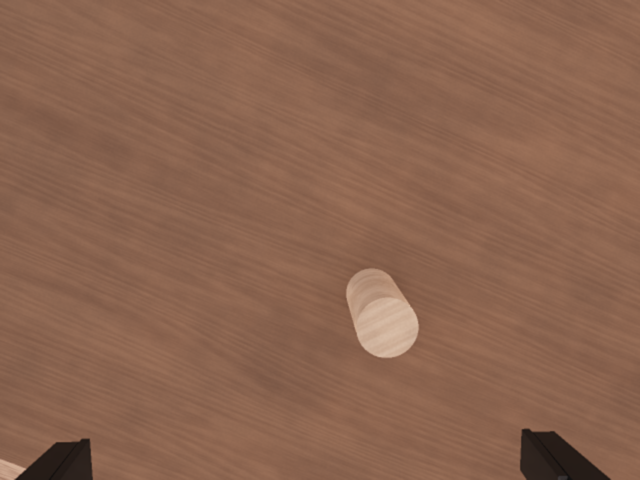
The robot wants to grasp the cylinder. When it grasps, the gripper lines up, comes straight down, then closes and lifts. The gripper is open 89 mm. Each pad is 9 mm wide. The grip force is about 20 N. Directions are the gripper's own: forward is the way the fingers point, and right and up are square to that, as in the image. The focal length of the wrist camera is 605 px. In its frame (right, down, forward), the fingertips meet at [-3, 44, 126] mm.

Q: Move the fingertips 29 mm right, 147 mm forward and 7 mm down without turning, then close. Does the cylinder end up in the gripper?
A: Yes.

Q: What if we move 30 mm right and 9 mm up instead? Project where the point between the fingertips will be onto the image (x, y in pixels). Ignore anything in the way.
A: [451, 407]

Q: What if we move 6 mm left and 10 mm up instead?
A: [279, 406]

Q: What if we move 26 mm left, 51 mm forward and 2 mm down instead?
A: [218, 375]

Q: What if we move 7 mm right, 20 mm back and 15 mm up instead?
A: [350, 430]

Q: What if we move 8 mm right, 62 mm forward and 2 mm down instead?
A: [333, 359]
